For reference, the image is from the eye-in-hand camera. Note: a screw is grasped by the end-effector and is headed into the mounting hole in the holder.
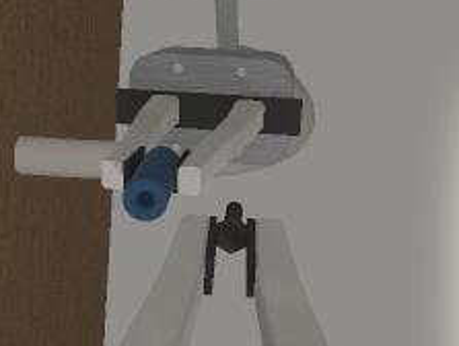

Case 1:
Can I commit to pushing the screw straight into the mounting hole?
Not yet. Shift the screw 26.6 mm left and 6.9 mm farther from the camera. Then push it straight in.
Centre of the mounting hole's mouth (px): [144, 200]
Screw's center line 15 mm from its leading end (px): [232, 229]
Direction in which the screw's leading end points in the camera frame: [0.07, -0.31, 0.95]
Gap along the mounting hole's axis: 5.6 mm
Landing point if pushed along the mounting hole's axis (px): [234, 202]
